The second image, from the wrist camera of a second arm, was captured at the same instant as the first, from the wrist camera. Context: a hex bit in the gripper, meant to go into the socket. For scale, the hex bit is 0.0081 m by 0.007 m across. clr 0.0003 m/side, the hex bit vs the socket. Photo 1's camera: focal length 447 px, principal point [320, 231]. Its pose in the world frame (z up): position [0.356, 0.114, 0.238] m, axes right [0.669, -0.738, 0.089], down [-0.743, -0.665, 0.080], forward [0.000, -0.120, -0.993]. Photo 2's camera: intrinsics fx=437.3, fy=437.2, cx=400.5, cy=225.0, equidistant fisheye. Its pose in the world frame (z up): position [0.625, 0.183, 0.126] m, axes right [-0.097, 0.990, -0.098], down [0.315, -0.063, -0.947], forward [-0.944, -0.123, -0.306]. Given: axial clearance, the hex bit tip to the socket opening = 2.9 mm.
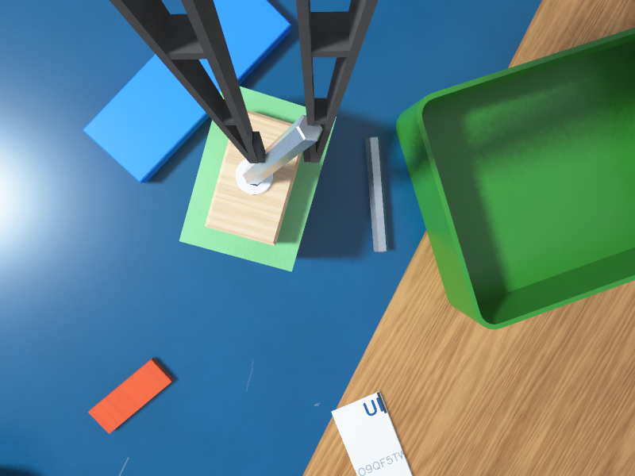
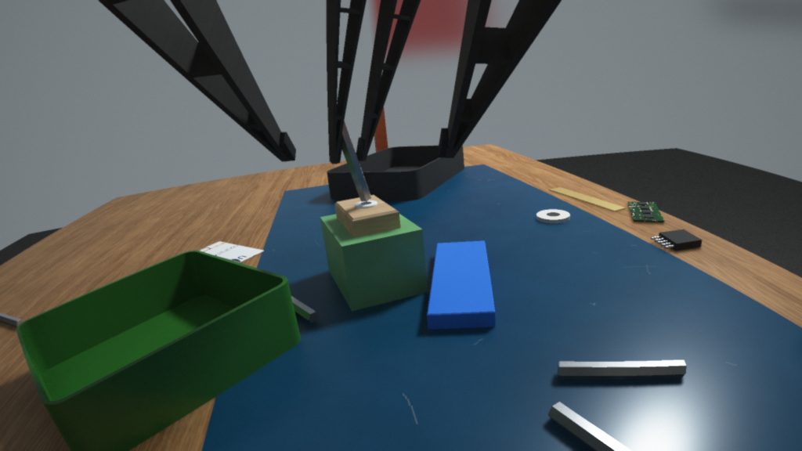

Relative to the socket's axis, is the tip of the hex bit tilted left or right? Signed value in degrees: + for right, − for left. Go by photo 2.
11
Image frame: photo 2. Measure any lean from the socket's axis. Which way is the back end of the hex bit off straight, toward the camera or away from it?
Toward the camera, by 19°.
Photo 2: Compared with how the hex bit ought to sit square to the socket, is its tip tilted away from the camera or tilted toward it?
Away from the camera
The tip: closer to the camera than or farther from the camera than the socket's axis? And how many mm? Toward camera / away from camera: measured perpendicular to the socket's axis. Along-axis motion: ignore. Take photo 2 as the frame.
0.4 mm farther
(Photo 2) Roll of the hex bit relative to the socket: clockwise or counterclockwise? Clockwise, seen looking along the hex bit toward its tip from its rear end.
Counterclockwise
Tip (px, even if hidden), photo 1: [252, 175]
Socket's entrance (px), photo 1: [254, 175]
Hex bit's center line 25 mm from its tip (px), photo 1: [271, 159]
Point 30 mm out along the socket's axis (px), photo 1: [249, 171]
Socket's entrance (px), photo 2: [365, 203]
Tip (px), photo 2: [366, 198]
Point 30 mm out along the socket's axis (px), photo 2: [360, 158]
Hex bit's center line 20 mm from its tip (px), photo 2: [356, 173]
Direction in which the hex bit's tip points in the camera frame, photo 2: [0.24, 0.76, 0.60]
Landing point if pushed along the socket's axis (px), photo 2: [366, 203]
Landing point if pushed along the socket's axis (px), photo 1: [252, 176]
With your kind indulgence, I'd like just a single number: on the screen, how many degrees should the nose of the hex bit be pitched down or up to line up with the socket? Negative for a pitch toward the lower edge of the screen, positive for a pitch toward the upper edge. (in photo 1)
+10°
